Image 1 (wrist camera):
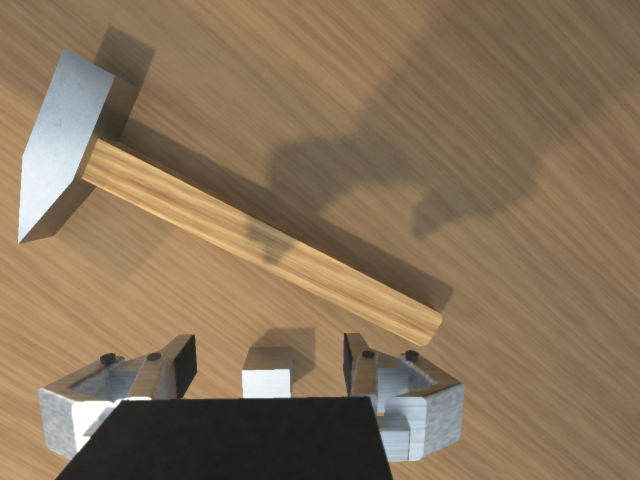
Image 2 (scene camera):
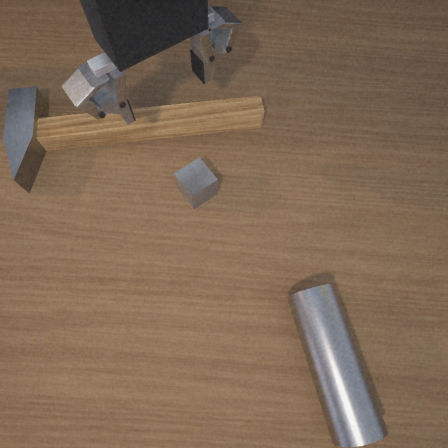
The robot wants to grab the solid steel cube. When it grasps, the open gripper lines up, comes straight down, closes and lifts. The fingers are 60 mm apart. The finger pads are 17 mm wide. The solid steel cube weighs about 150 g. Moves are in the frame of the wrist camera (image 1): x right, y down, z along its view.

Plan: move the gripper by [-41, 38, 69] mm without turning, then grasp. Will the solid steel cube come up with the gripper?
No
